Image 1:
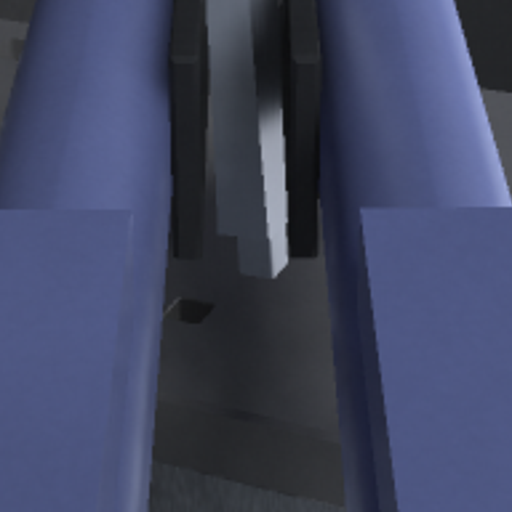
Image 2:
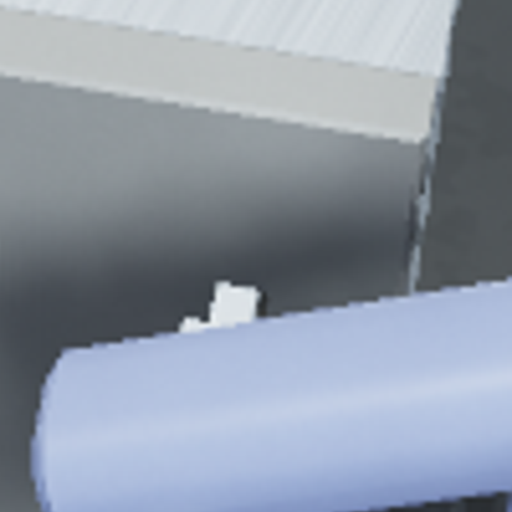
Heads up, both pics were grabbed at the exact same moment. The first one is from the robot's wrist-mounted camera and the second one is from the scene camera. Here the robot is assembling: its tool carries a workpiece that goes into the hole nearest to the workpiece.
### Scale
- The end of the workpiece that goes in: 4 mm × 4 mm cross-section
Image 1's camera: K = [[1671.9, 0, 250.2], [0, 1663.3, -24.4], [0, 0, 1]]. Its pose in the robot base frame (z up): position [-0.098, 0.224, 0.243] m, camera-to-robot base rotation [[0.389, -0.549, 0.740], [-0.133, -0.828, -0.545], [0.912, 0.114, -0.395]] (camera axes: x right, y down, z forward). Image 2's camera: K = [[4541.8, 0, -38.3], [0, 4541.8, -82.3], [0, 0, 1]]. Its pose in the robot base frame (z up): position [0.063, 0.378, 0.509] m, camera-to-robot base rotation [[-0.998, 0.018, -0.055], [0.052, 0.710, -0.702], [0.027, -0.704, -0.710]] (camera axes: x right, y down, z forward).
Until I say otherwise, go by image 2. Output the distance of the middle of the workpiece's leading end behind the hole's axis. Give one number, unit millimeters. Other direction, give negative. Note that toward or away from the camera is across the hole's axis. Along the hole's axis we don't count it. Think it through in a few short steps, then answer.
Image 2: leading end at (237, 299), hole at (243, 304)
Image 1: leading end at (263, 268), hole at (189, 310)
Let g be the gap along the axis, d the offset away from image 2's camera, and s the offset to the right in image 2
s ≈ -0.6 mm
In image 2 it looks -0.4 mm out along the axis: 0.77 g + 0.64 d = -0.4
In image 1 it looks 8.0 mm across the axis (right is positive): -0.86 d - 0.52 s = 8.0
Solving: g = 6.9 mm, d = -8.9 mm
Answer: -8.9
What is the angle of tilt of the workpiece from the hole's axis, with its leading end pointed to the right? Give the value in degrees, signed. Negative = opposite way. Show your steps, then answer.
Leading end at (237, 299)
10 mm back along its center line: (216, 383)
If it were straight, that would be at (221, 379)
The difference has a component of 4.0 px to the left
At about 10.77 px/mm, that's 4.0 / 10.77 = 0.4 mm
Its back end leans asin(0.4 / 10) = 2° that way, so its leading end points to the right
Answer: +2
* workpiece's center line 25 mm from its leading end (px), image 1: (245, 42)
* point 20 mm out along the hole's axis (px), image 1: (180, 143)
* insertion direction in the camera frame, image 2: [0.19, -0.69, 0.69]
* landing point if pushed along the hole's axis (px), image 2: (248, 244)
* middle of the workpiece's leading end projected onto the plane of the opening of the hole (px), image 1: (265, 326)
